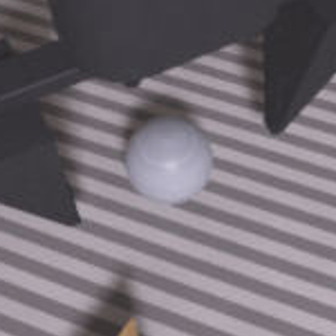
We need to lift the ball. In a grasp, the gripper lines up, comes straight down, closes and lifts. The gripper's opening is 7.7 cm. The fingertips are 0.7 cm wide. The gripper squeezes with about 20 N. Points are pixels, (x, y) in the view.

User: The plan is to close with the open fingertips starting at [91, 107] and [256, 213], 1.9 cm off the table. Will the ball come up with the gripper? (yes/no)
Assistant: yes
